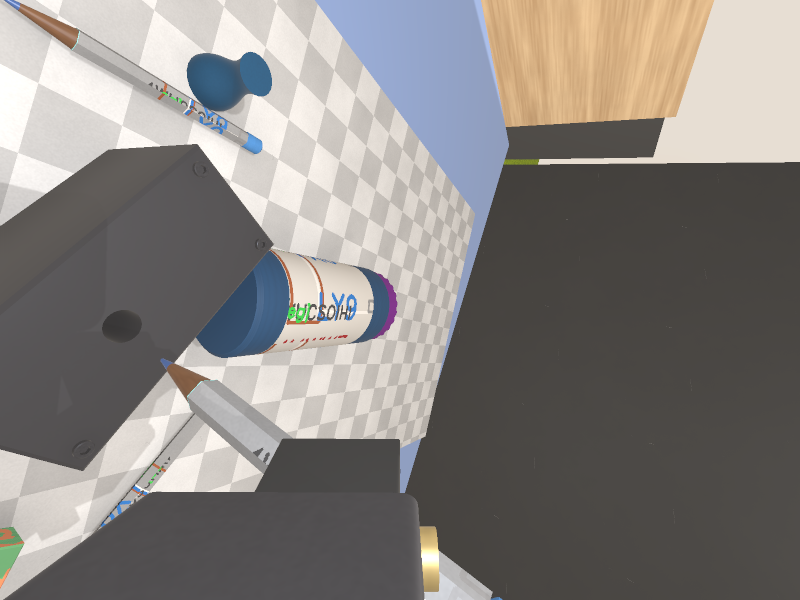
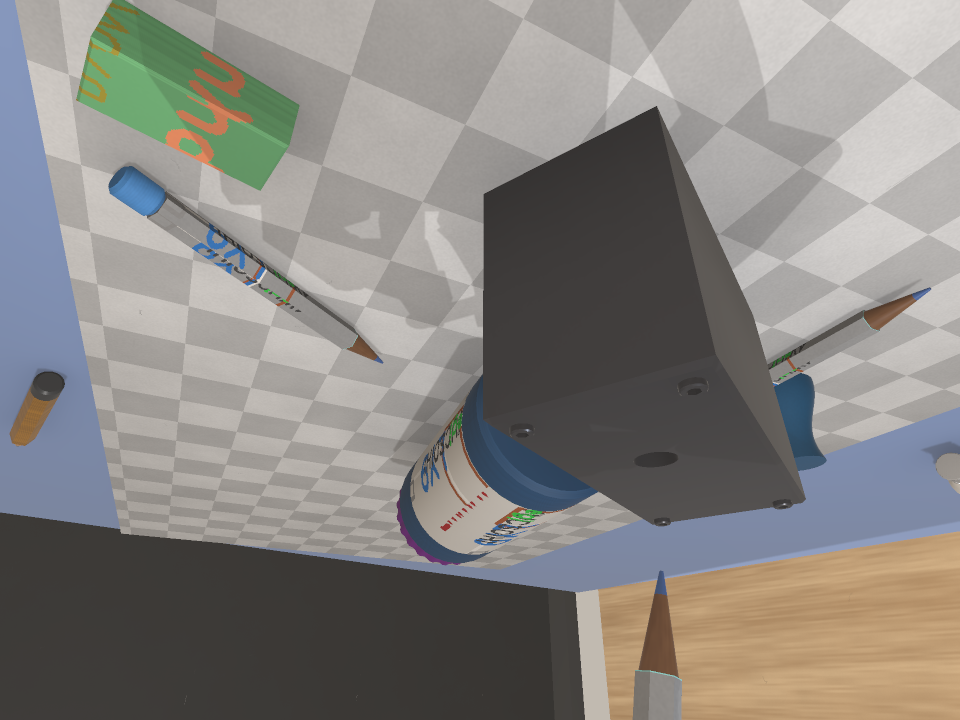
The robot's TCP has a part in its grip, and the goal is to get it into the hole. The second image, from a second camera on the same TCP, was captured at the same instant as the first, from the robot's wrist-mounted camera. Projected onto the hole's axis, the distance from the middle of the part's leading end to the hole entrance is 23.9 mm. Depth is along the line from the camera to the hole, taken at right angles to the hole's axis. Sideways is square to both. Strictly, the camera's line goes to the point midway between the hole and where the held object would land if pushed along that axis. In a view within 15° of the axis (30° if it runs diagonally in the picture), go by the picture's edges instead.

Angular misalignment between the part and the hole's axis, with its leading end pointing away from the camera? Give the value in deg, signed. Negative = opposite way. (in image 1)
-7
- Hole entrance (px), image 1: [122, 326]
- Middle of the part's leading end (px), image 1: [162, 359]
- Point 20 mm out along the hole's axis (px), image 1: [159, 342]
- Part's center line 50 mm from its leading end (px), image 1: [299, 472]
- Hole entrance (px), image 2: [655, 459]
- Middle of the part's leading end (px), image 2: [661, 571]
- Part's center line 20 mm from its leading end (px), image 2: [658, 685]
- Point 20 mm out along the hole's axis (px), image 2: [670, 553]
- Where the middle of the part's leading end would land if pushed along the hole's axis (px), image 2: [644, 456]
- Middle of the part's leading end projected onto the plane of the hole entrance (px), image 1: [117, 338]

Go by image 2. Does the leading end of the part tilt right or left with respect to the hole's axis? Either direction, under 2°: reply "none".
Right

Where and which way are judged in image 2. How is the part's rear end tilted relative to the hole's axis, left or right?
Left

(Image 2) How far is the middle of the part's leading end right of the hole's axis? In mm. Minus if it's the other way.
-2.3

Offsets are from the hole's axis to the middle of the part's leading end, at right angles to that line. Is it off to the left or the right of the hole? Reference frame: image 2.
left
